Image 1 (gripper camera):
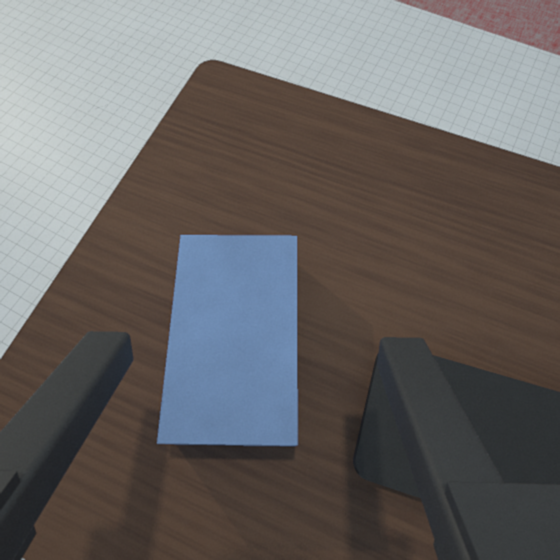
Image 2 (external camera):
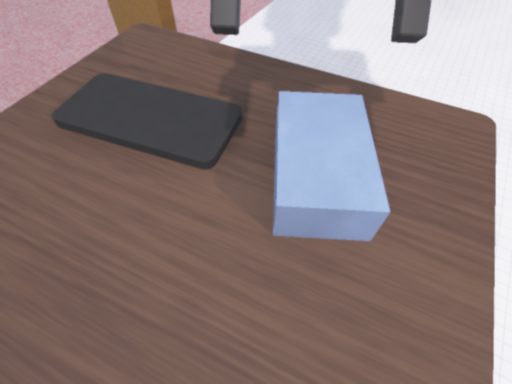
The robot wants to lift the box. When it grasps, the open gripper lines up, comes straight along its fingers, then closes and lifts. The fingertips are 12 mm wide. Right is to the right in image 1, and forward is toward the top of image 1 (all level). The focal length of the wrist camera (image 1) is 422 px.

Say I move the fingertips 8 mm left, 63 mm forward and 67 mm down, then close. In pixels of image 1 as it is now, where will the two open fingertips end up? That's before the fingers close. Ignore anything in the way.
[176, 256] and [326, 258]

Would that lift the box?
Yes.

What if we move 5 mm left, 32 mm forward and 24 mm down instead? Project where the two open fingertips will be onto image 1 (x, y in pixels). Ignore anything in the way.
[151, 281] and [346, 285]

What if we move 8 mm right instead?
[157, 346] and [403, 351]

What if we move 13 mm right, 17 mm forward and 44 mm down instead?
[202, 330] and [384, 334]

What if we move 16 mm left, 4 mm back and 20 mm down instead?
[104, 370] and [322, 374]

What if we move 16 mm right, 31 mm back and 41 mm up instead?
[122, 448] and [513, 458]

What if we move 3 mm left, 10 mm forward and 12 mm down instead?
[139, 326] and [360, 330]

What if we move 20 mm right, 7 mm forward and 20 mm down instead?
[207, 341] and [419, 345]
